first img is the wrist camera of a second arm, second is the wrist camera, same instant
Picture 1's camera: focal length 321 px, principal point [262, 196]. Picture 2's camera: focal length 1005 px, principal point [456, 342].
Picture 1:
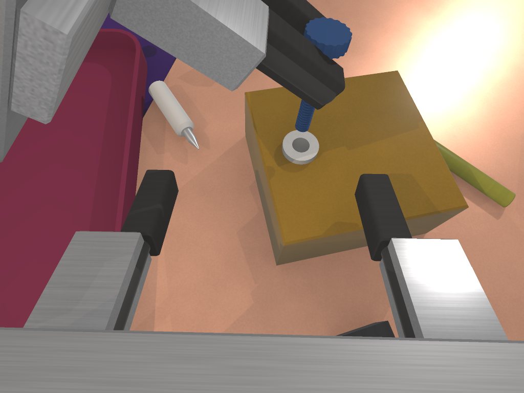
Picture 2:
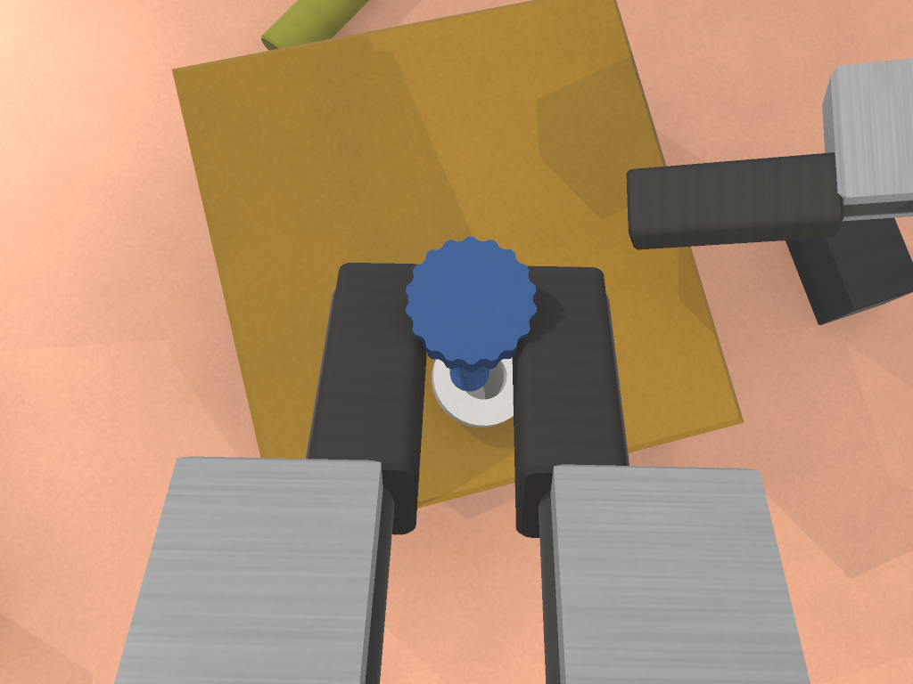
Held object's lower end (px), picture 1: [301, 127]
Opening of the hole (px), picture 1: [300, 144]
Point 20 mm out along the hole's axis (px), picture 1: [308, 115]
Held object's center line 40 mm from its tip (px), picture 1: [327, 36]
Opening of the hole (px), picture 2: [483, 375]
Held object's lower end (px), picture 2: [469, 372]
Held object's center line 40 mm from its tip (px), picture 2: [470, 303]
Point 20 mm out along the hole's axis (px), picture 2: [502, 354]
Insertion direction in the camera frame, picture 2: [-0.10, 0.18, 0.98]
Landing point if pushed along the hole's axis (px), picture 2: [463, 380]
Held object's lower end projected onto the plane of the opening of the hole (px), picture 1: [299, 138]

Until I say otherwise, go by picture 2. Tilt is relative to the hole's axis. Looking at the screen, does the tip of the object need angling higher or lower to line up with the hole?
Higher

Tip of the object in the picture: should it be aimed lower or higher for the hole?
higher

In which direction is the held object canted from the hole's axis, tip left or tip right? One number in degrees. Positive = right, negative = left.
6

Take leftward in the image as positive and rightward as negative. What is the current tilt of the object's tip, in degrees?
-6°

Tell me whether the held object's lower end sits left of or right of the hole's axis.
Left

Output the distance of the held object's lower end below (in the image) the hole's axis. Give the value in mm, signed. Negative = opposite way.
0.8

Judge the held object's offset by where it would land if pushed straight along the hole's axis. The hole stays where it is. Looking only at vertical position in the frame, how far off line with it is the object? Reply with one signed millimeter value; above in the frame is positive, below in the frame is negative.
-0.8 mm
